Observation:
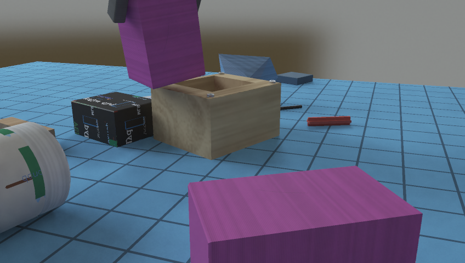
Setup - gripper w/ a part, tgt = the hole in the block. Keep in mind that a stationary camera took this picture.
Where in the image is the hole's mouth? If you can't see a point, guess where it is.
[213, 83]
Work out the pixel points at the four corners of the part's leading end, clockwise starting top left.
[130, 78], [177, 66], [204, 75], [153, 89]
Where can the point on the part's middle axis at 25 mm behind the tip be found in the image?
[161, 46]
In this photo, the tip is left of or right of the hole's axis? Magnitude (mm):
38.8 mm left
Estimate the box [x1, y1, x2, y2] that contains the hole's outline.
[171, 75, 255, 91]
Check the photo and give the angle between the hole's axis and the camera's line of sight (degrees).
79.0
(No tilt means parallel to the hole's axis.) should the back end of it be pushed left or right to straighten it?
right
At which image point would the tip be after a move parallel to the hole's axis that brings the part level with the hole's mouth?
[167, 88]
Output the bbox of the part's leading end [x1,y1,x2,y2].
[130, 66, 204, 89]
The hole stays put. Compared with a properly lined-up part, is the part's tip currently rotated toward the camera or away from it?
The tip is rotated 5.2° away from the camera.
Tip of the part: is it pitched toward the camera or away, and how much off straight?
Away, 5.2°
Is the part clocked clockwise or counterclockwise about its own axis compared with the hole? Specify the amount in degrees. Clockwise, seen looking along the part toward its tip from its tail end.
11.1° clockwise
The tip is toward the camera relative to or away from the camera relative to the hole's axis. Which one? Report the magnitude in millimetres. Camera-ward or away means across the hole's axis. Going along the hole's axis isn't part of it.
Hard to tell from this view: probably between 30.0 mm toward and 12.0 mm toward. A closer look or another angle would help.
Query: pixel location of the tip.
[166, 77]
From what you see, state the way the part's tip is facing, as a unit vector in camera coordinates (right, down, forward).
[0.10, 0.91, 0.39]
